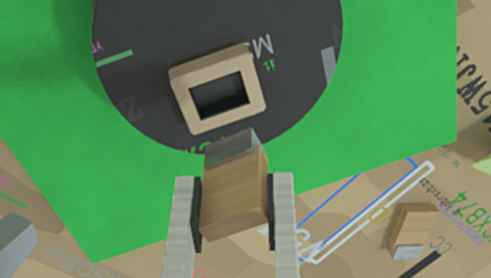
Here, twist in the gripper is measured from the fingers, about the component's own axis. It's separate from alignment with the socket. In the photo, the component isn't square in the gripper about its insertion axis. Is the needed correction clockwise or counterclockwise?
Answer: Clockwise
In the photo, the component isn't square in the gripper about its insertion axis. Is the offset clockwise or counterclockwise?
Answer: Counterclockwise
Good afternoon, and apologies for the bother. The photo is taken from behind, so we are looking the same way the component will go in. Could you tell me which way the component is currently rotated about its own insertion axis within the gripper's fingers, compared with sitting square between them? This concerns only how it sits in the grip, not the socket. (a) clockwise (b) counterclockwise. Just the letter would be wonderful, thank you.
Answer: b
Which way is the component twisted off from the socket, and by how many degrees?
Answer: Counterclockwise, 11.1°
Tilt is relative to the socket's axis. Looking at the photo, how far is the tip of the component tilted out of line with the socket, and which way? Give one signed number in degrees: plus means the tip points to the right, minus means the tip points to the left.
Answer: 11.8°
